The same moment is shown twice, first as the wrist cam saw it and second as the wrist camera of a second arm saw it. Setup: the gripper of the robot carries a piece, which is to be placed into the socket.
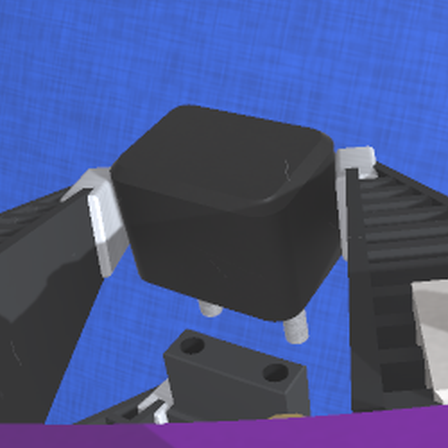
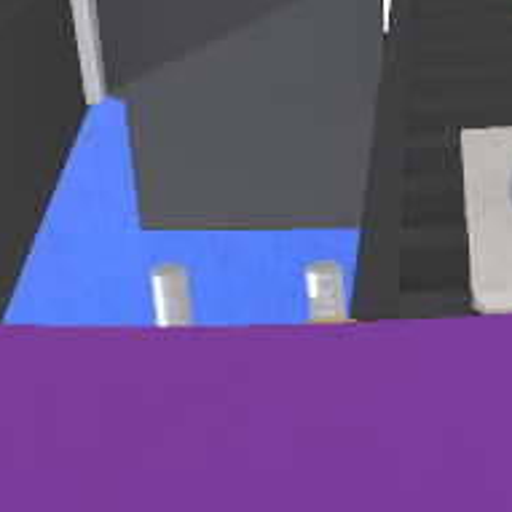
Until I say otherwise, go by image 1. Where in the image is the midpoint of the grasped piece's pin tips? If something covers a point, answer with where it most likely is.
[253, 324]
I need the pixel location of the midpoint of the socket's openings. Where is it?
[232, 359]
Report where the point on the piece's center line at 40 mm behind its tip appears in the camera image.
[219, 152]
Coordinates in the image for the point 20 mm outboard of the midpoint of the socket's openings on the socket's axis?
[221, 279]
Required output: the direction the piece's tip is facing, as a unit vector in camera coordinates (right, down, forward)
[0.07, 0.86, 0.50]
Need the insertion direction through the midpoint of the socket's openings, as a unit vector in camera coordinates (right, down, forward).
[0.03, 0.91, 0.42]
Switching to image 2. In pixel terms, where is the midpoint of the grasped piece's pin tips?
[245, 266]
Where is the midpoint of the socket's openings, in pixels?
[266, 216]
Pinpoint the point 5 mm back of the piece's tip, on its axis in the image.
[248, 304]
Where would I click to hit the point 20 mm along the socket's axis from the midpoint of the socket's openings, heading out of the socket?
[282, 364]
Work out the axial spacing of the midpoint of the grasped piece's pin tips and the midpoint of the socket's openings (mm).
8 mm
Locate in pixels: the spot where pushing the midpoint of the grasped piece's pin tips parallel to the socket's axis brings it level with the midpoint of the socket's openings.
[238, 206]
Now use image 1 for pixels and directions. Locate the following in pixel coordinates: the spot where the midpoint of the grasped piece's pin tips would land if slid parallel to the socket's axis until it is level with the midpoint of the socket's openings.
[257, 354]
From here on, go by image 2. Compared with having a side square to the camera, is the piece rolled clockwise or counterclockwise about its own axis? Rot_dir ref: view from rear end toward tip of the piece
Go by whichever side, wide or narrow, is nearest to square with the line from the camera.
counterclockwise
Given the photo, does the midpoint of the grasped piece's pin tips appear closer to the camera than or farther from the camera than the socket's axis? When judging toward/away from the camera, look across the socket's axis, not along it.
farther
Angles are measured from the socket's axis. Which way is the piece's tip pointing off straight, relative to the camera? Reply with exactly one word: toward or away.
away
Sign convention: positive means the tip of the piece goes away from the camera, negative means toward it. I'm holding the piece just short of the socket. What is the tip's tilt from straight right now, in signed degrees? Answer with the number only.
5
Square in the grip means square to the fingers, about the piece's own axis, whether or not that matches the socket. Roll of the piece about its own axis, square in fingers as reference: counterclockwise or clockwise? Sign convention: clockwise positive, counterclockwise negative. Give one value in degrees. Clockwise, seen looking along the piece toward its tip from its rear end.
27
